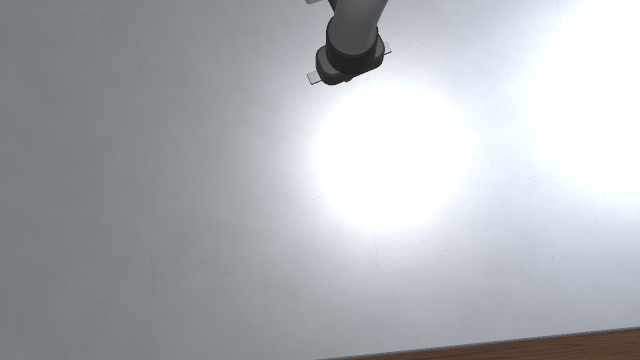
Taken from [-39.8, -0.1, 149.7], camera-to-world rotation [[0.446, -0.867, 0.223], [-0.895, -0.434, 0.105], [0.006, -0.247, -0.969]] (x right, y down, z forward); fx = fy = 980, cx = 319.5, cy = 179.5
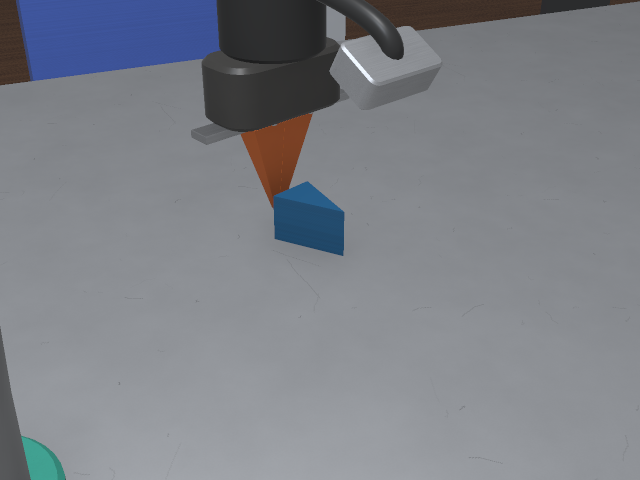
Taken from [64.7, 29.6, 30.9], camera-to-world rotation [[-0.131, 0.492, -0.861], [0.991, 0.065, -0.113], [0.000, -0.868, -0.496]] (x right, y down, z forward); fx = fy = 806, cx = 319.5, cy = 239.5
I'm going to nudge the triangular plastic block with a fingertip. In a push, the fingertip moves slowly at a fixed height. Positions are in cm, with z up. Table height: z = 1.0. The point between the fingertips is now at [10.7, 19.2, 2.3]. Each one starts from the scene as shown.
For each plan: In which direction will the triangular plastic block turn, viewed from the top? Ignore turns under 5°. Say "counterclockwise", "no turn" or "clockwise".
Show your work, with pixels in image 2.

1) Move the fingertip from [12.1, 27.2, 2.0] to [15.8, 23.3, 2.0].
Center of mass: [308, 217]
Path: [380, 227] to [322, 248]
Looking along the push, its line passes 3.0 cm left of the center of mass.
Pushing on the left turns it clockwise.
Answer: clockwise

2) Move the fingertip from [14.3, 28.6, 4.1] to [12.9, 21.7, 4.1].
Center of mass: [308, 217]
Path: [398, 216] to [305, 202]
The line of the push goes through the center of mass.
The fingertip meets that side 47° from head-on, so it slides along it, and the force ends up left of the center of mass.
That turns it clockwise.
Answer: clockwise

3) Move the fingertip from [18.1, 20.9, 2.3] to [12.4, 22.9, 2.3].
Center of mass: [308, 217]
Path: [283, 258] to [321, 221]
Looking along the push, its line passes 0.7 cm right of the center of mass.
Pushing on the right turns it counterclockwise.
Answer: counterclockwise

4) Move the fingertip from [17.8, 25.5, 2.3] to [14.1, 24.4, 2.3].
Center of mass: [308, 217]
Path: [349, 260] to [339, 233]
Looking along the push, its line passes 2.0 cm right of the center of mass.
Pushing on the right turns it counterclockwise.
Answer: counterclockwise

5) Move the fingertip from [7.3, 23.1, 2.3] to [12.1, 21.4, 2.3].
Center of mass: [308, 217]
Path: [332, 191] to [303, 218]
Looking along the push, its line passes 0.7 cm right of the center of mass.
Pushing on the right turns it counterclockwise.
Answer: counterclockwise
